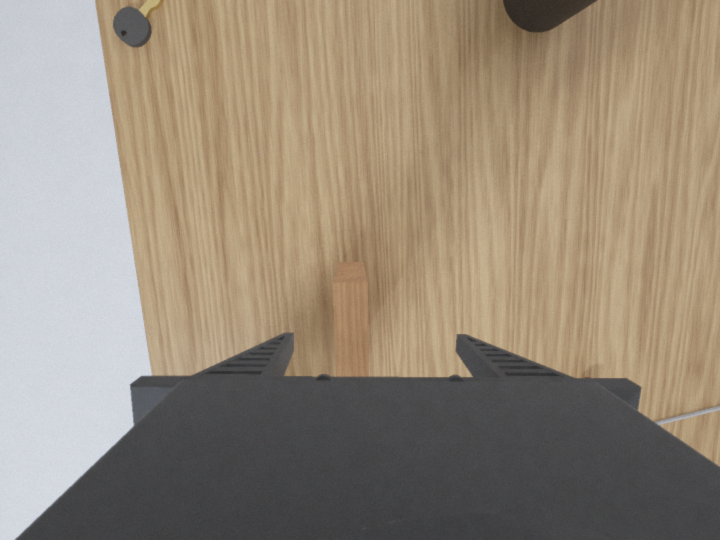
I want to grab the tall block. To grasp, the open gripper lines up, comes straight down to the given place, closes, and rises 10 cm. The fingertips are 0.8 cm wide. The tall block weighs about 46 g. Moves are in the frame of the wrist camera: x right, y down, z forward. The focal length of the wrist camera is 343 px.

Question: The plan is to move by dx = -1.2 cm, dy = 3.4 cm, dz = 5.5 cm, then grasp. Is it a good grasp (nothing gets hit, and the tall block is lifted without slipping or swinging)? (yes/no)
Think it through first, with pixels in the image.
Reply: Open fingertips: (291, 379) and (408, 380)
Their height above the table: 6.4 cm
Way in: clear.
Between the pads: nothing. They close 0.3 cm to the side of it.
Answer: no

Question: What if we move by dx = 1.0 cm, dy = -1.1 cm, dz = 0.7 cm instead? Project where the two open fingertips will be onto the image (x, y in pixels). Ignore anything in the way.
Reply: (319, 313) and (473, 315)

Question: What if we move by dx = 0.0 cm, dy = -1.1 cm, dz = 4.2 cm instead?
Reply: (309, 304) and (434, 305)
